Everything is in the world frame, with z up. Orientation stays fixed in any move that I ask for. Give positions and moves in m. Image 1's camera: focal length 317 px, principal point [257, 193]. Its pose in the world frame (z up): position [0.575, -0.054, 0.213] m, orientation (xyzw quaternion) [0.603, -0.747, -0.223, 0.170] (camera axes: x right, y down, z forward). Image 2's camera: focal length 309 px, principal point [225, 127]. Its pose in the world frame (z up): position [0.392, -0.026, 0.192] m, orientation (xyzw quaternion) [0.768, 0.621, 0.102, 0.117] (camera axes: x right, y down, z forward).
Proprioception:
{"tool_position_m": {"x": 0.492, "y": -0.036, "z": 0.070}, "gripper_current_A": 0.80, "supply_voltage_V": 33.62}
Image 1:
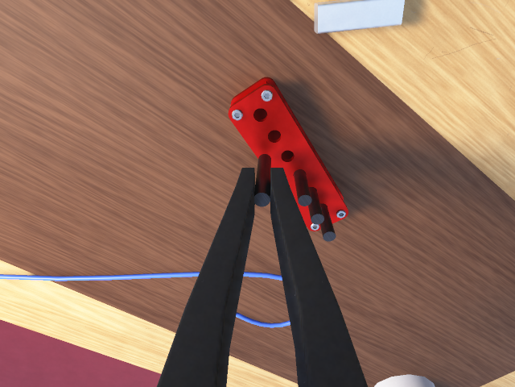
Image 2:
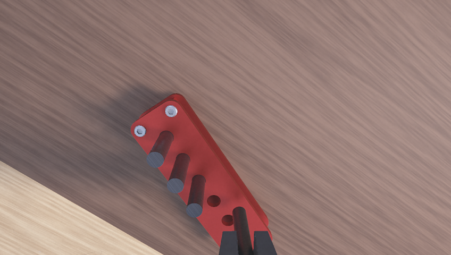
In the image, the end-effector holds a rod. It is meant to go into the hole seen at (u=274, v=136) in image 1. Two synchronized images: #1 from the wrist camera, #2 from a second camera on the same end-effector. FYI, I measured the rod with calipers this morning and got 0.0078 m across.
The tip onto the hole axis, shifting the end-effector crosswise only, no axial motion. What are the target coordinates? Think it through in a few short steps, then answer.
Now at {"x": 0.492, "y": -0.036, "z": 0.070}
Move by {"x": 0.010, "y": -0.008, "z": 0.000}
x: 0.492 + 0.010 = 0.502
y: -0.036 - 0.008 = -0.044
z: 0.070 + 0.000 = 0.070
Final answer: {"x": 0.502, "y": -0.044, "z": 0.070}
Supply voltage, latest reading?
33.62 V
